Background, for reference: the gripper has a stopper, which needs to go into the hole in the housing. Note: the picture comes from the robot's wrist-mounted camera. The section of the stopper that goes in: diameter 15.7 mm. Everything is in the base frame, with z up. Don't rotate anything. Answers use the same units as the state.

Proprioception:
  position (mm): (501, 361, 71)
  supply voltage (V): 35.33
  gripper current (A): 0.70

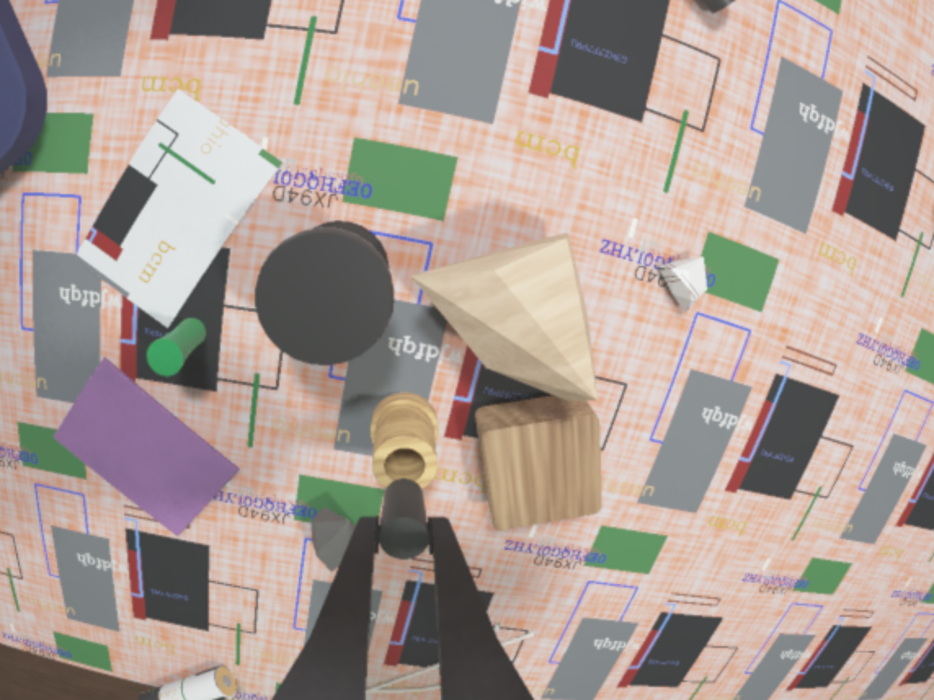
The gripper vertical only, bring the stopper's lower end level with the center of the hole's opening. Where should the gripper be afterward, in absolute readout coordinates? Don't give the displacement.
(501, 361, 57)

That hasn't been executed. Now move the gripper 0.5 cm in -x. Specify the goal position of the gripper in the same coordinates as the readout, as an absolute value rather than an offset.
(496, 361, 71)
